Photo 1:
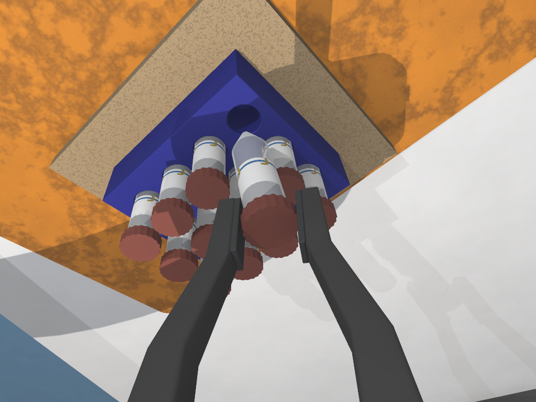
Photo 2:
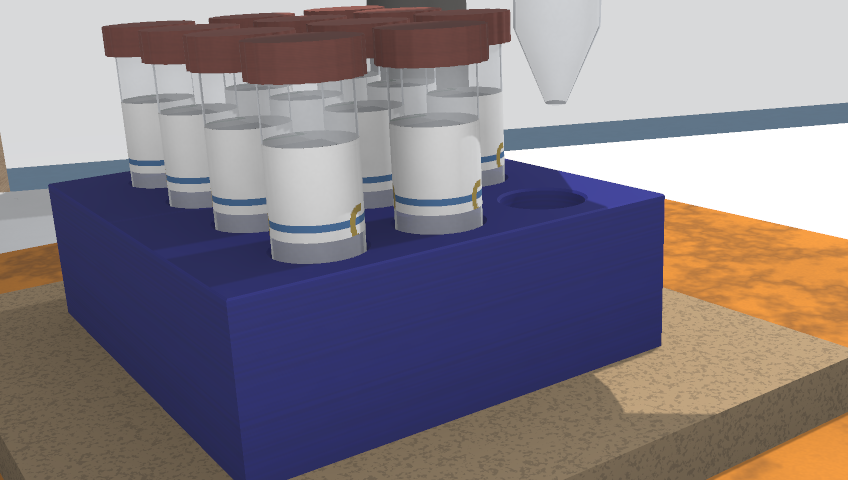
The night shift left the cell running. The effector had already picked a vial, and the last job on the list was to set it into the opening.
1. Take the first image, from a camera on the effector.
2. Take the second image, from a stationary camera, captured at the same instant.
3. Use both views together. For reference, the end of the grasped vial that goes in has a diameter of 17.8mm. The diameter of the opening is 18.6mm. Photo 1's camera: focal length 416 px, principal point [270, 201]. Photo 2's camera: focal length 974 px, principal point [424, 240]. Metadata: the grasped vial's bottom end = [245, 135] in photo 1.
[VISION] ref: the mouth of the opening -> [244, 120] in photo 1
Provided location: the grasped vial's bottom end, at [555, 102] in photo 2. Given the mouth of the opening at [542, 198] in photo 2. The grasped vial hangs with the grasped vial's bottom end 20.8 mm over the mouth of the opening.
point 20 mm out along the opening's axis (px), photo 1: [245, 139]
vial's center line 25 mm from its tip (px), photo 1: [253, 162]
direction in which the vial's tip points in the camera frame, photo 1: [-0.18, -0.62, 0.76]
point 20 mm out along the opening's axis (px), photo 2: [540, 106]
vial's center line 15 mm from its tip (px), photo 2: [556, 31]
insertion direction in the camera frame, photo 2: [0.05, 0.96, 0.28]
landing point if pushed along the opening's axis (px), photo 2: [556, 198]
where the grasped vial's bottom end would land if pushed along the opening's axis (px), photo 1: [244, 115]

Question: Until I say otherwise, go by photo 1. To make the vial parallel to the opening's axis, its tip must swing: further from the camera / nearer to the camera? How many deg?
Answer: nearer, 1 degree

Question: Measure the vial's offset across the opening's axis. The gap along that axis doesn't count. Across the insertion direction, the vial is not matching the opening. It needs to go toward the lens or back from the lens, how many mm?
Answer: Back from the lens, 3.1 mm.

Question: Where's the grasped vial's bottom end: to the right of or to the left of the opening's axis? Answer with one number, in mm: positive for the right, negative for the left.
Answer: 0.3

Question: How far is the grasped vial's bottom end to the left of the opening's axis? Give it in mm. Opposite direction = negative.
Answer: -0.3
